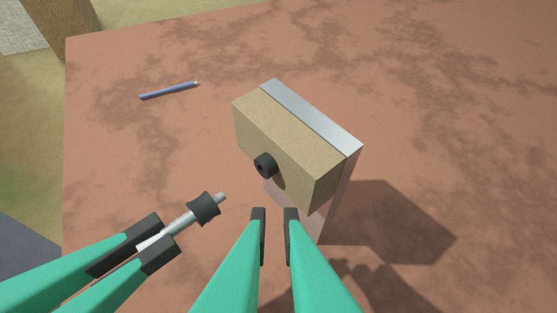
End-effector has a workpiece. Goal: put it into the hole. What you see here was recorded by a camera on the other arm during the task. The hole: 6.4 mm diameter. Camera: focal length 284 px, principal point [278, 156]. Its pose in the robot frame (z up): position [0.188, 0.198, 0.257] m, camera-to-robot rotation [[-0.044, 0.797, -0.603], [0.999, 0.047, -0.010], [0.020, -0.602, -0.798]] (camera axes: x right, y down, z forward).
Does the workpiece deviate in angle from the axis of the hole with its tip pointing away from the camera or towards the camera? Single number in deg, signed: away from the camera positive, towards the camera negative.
0
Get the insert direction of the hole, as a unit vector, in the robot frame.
[-0.69, 0.73, 0.00]
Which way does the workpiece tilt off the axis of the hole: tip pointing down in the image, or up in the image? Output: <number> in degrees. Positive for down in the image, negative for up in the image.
0
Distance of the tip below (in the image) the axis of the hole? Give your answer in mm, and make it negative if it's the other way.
0.2
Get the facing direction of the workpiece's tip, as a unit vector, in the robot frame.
[-0.69, 0.73, 0.00]
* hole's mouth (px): [260, 169]
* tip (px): [223, 195]
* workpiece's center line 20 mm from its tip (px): [193, 215]
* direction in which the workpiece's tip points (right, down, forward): [0.76, -0.51, 0.41]
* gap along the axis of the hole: 27.9 mm
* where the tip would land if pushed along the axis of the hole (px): [260, 169]
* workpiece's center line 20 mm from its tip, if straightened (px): [193, 215]
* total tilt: 0 degrees
